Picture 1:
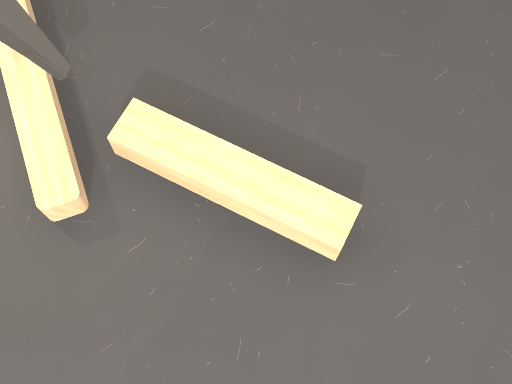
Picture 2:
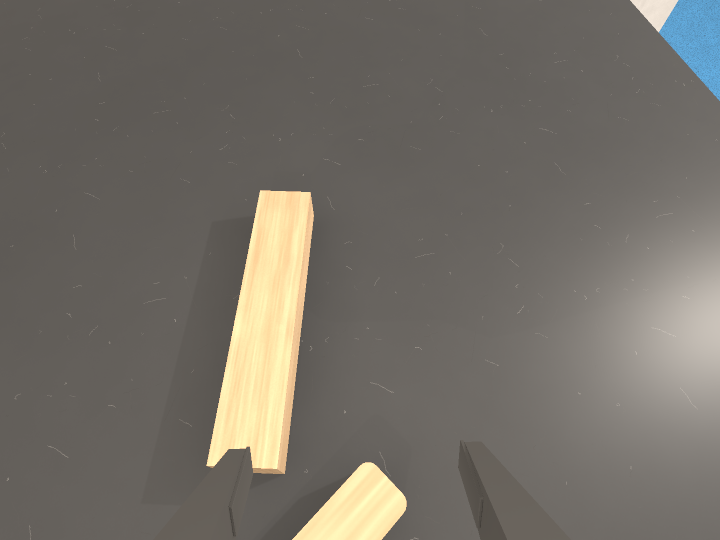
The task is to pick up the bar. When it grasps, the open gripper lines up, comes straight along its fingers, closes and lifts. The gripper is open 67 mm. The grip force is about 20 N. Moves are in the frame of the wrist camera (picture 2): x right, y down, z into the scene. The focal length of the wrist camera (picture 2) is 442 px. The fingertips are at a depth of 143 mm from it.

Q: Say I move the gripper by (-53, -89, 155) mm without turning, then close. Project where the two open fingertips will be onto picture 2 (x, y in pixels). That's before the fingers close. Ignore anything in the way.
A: (229, 229) and (329, 227)

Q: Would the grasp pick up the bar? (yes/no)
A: yes

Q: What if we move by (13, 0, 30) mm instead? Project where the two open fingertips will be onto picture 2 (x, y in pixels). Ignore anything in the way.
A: (304, 426) and (475, 421)

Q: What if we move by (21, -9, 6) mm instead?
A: (319, 425) and (517, 419)

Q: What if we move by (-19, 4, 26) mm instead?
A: (219, 442) and (395, 436)
